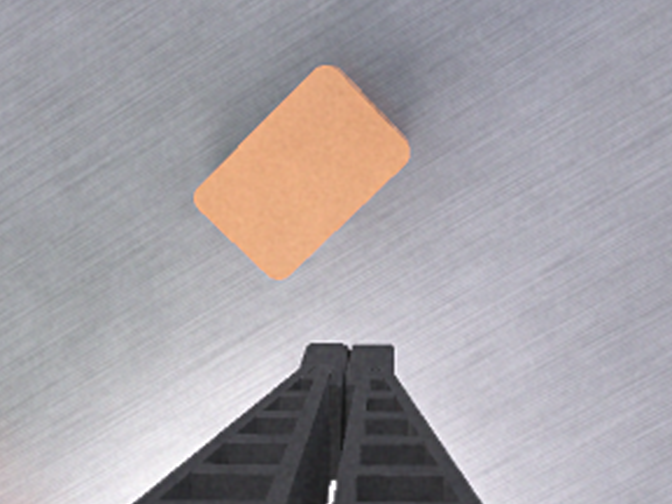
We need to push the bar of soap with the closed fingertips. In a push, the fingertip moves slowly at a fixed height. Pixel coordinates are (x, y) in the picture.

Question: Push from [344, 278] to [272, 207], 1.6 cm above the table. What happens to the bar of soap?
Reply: It slides, and turns clockwise by about 35° (seen from above).
